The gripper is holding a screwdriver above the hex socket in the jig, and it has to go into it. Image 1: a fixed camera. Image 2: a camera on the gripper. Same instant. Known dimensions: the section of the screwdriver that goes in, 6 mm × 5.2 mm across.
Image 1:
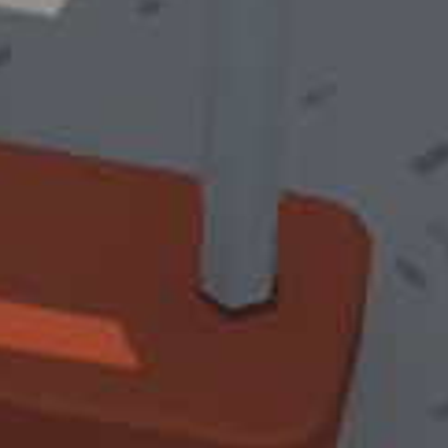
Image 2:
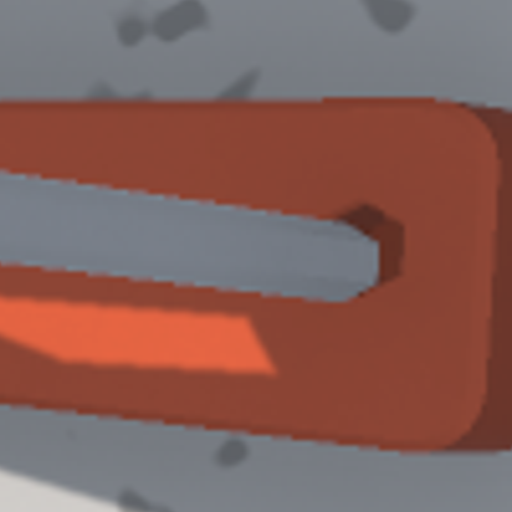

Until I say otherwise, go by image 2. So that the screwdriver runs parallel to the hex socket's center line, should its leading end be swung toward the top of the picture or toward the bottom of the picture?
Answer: up
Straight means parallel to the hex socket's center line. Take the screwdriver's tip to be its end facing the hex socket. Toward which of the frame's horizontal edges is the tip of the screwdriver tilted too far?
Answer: Toward the bottom edge
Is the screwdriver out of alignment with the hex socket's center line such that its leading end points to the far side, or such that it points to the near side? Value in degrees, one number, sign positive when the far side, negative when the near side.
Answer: -2
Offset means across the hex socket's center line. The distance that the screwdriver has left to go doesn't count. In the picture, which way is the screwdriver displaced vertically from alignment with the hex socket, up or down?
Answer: Down
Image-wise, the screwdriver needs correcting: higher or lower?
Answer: Higher
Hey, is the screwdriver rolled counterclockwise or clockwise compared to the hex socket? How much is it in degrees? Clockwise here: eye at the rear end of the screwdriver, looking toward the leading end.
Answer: 2° counterclockwise
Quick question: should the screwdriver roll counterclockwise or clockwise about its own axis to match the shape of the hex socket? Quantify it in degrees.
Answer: 2° clockwise
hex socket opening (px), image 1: (240, 286)
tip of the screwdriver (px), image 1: (238, 284)
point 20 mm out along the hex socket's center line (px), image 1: (254, 106)
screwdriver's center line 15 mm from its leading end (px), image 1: (243, 143)
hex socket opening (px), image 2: (358, 247)
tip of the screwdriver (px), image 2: (346, 263)
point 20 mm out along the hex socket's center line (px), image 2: (205, 235)
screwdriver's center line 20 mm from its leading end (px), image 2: (183, 241)
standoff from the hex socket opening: 1.6 mm
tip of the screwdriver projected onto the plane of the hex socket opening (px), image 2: (357, 264)
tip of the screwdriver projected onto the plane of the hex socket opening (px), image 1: (237, 297)
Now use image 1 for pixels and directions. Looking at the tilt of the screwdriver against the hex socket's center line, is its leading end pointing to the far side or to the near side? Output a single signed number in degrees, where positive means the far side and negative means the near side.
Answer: -2
